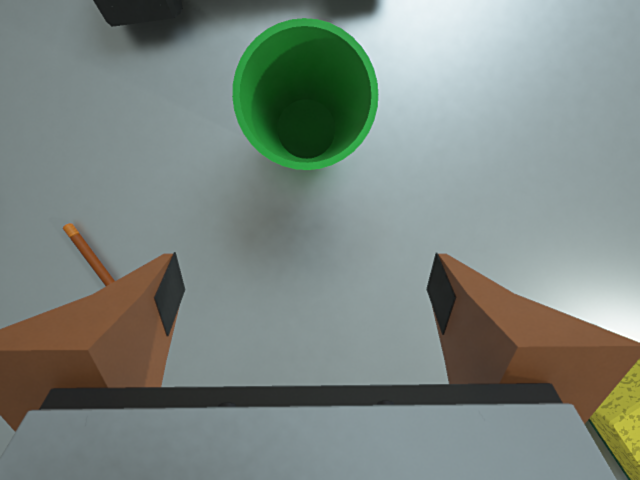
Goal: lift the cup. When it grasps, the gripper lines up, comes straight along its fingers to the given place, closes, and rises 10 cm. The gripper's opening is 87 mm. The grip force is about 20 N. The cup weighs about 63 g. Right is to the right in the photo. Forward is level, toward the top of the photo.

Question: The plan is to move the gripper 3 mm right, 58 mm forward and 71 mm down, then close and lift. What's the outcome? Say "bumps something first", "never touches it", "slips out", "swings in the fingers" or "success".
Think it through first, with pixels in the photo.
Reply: Open fingertips: (226, 131) and (395, 133)
Their height above the table: 90 mm
Way in: clear.
The fingers overlap it by 18 mm from their tips.
Width at the pads: 65 mm
Once gripped, the pads press on it about 10° from head-on.
Weight: about 63 g
Center of mass: (306, 117)
The pads can hold that.
Answer: success

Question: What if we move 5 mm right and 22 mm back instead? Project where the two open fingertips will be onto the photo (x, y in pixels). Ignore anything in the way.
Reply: (197, 333) and (441, 332)

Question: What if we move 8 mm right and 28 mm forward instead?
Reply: (201, 190) and (456, 192)

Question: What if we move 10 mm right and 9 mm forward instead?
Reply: (208, 245) and (458, 246)

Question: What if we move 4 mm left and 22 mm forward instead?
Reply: (166, 207) and (421, 209)
